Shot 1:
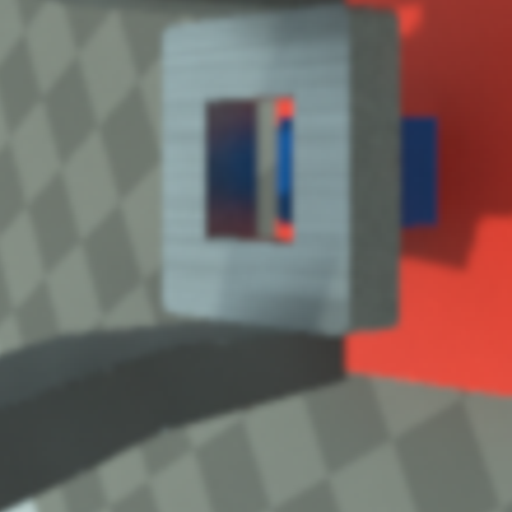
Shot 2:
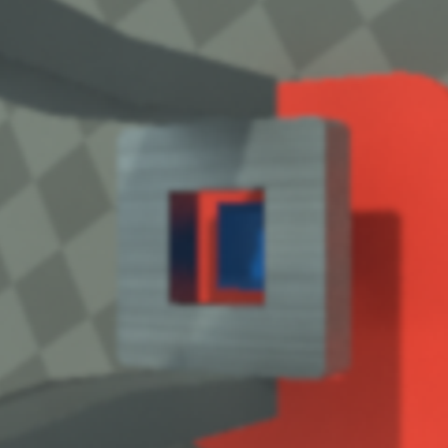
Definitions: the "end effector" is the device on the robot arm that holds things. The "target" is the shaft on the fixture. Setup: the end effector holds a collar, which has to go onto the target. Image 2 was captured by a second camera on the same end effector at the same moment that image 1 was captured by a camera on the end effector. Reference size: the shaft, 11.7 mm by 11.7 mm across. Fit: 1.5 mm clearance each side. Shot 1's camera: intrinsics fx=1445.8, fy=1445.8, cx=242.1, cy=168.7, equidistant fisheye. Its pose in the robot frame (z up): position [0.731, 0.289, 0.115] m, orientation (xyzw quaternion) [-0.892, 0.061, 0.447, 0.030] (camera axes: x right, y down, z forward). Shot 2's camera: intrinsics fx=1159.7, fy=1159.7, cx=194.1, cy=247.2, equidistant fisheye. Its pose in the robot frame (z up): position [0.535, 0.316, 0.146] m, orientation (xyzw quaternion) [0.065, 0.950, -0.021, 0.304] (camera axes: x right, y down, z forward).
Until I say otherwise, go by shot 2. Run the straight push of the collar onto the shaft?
Yes. It's lined up and straight, so guide it straight on.
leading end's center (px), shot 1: (300, 169)
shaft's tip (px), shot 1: (302, 171)
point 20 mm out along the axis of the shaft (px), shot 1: (139, 171)
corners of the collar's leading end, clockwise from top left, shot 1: (213, 30), (402, 6), (402, 331), (213, 307)
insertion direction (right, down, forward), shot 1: [0.80, 0.00, 0.60]
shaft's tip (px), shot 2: (246, 245)
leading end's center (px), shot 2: (245, 247)
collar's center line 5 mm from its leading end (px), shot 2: (223, 247)
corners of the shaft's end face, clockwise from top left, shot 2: (219, 213), (274, 212), (274, 279), (219, 278)
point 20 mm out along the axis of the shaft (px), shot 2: (151, 245)
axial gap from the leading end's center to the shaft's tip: 0.2 mm
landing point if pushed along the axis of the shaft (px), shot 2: (246, 247)
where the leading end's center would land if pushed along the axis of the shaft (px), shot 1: (302, 169)
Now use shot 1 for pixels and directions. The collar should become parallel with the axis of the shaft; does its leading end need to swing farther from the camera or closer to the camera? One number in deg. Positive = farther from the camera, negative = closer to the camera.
0
